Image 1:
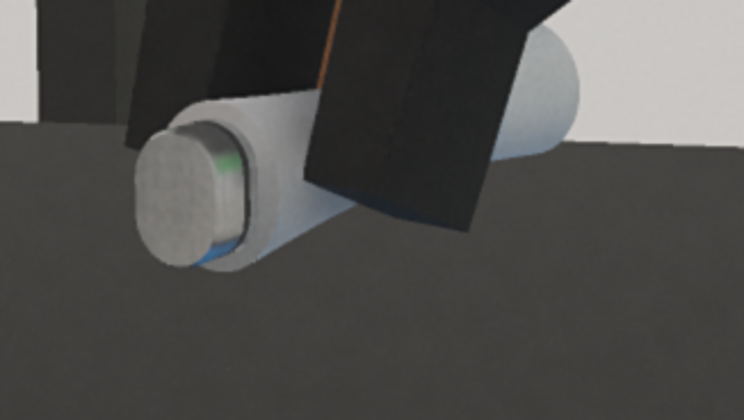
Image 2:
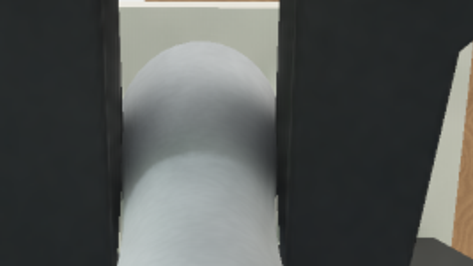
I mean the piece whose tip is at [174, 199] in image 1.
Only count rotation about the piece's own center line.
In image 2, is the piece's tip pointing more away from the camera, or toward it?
away
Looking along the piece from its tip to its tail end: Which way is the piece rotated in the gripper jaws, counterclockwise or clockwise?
counterclockwise
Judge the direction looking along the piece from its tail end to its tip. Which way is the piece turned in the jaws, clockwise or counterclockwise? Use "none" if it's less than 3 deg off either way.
clockwise
